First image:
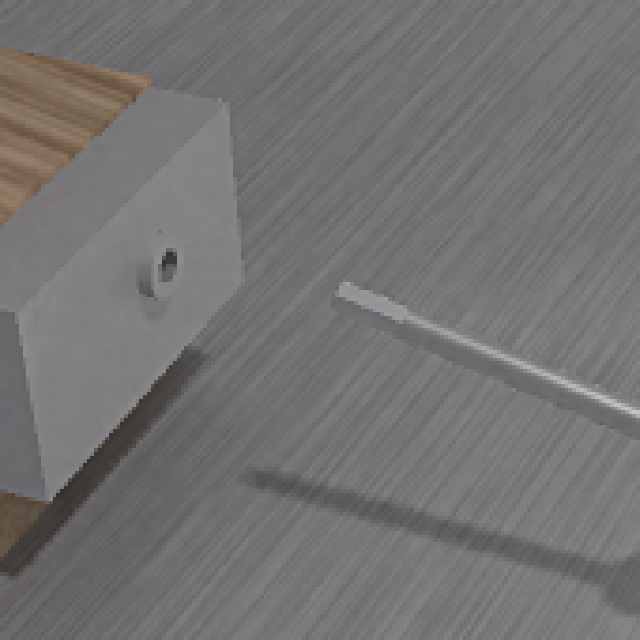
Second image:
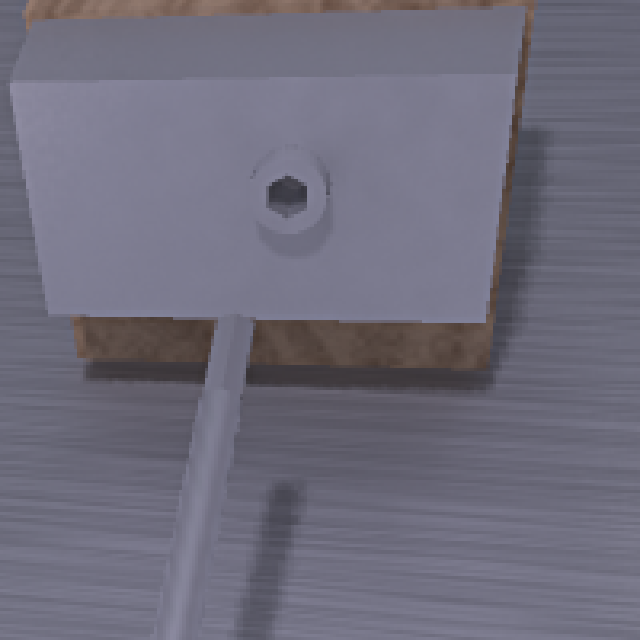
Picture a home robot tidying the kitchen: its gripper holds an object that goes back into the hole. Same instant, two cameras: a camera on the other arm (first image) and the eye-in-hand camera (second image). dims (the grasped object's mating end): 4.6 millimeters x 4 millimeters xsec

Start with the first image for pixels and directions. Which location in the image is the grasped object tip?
(337, 294)

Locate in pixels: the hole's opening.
(168, 266)

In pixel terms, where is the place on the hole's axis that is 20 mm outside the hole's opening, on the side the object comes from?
(298, 296)

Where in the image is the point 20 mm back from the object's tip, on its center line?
(474, 352)

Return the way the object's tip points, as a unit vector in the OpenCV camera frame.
[-0.89, -0.40, 0.20]

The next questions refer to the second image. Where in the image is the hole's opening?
(287, 197)

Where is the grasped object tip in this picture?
(235, 325)

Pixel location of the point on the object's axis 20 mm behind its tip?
(205, 484)

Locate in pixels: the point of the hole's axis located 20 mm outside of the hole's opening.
(261, 309)

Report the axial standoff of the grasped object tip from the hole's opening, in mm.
26.8

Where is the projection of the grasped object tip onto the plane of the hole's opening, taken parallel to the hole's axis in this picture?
(273, 172)

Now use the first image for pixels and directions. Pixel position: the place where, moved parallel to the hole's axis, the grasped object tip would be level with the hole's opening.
(160, 254)

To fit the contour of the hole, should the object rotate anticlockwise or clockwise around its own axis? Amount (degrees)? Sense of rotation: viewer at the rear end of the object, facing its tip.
8° anticlockwise

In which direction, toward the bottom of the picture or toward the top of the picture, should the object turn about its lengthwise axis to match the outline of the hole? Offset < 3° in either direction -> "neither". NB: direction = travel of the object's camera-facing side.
Down

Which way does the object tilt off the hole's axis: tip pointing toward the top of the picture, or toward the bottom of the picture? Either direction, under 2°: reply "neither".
Up

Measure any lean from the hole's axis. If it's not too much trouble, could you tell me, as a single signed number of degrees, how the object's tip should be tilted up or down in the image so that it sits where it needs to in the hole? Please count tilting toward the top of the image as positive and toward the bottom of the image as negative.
-10°

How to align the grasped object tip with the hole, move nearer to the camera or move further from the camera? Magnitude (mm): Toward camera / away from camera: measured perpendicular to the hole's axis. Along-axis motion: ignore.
3.1 mm further

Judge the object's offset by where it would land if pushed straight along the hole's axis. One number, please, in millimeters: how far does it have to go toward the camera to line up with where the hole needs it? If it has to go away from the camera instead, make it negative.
-3.1 mm

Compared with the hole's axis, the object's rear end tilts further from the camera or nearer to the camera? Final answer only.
Further

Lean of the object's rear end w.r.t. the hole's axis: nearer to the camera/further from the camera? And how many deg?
7° further
